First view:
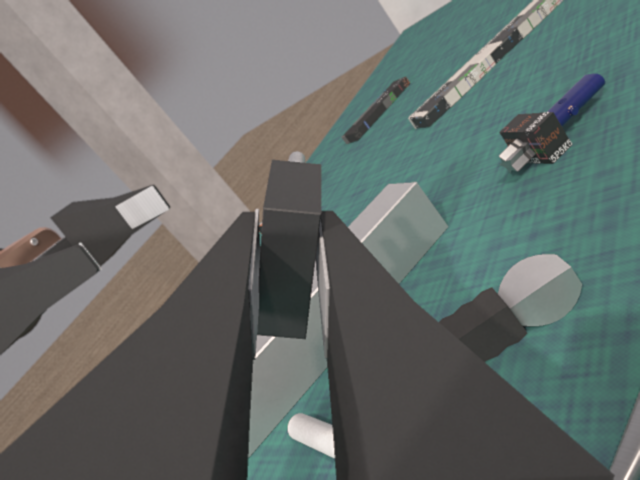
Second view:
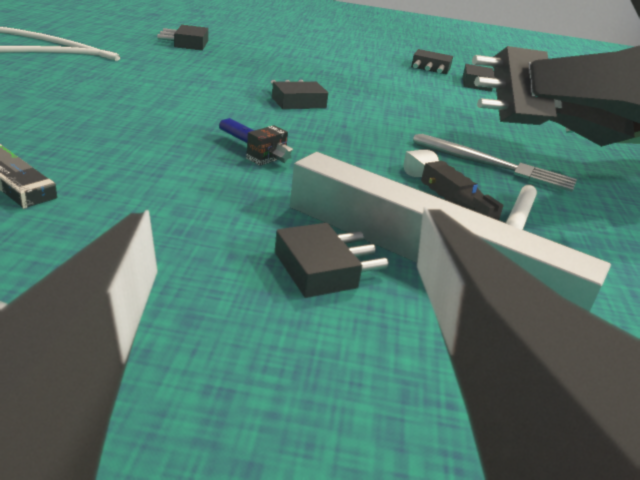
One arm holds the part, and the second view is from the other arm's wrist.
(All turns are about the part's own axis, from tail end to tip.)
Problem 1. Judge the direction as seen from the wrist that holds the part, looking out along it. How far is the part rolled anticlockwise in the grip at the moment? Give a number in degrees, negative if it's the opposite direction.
-5
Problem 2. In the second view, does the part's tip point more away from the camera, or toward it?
toward
